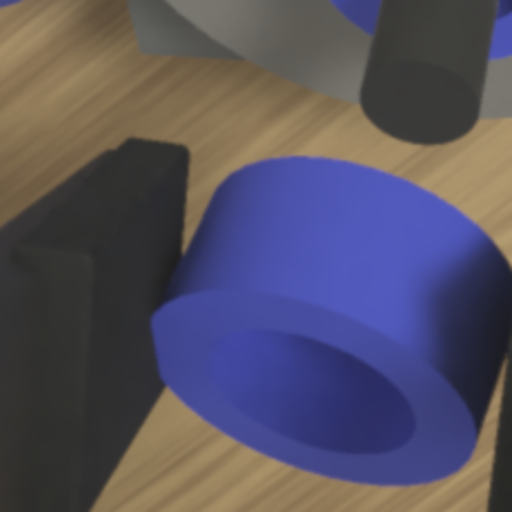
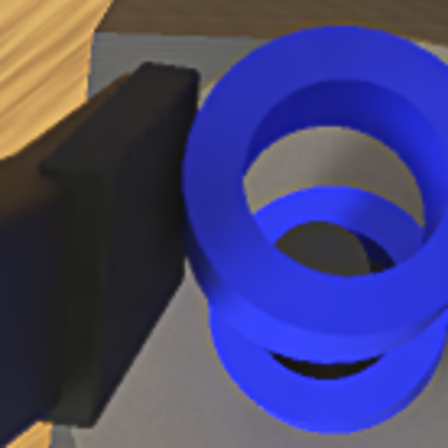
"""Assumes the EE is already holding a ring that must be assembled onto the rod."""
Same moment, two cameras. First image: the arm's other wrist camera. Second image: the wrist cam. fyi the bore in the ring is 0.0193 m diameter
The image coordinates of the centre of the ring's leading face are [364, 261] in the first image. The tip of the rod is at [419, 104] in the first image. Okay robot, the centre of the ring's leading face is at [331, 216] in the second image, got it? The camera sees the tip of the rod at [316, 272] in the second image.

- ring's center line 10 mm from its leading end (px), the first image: [327, 351]
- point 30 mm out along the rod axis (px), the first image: [369, 356]
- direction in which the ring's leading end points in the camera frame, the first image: [0.27, -0.76, 0.59]
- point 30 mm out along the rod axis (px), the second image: [292, 214]
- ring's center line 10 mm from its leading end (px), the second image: [342, 189]
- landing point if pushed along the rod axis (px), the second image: [341, 250]
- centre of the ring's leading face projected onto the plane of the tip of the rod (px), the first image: [394, 120]
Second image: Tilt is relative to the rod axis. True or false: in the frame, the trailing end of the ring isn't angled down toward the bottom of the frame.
True
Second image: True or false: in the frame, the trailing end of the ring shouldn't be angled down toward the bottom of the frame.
False
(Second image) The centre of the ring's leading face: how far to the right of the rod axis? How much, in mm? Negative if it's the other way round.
+2.7
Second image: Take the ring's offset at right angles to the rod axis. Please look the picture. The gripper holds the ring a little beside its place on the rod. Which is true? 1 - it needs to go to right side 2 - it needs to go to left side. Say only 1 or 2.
2
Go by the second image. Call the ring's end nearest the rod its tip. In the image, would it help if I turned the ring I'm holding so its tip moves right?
Yes
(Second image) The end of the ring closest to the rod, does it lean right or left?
It leans left.
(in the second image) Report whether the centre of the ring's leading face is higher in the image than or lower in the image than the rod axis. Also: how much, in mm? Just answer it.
higher, 2.6 mm
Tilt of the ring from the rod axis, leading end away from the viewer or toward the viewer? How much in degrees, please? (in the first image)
toward, 5°
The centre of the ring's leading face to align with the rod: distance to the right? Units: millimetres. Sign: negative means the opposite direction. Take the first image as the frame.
+2.0
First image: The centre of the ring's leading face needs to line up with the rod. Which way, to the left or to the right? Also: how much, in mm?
right, 2.0 mm
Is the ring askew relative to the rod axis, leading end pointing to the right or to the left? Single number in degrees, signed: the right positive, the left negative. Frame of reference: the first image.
+9
